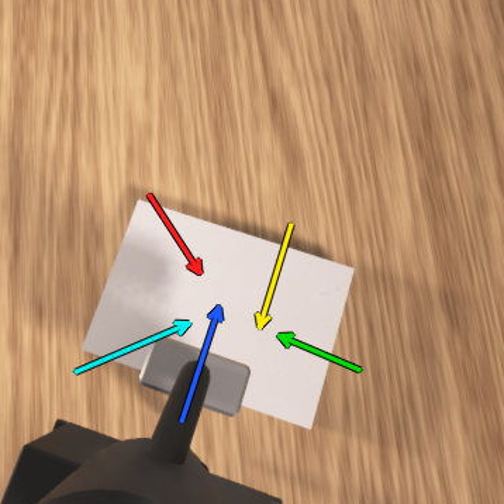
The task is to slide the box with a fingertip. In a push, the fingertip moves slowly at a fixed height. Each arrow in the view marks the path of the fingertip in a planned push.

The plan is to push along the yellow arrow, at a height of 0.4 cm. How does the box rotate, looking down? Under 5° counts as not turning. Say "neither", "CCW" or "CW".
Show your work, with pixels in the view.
The push goes from [291, 224] to [260, 326].
In the view, it goes mostly down.
The center of mass is at [219, 310].
The push's line passes right of the center of mass.
Pushing down, right of the center of mass, turns it clockwise.
Answer: CW
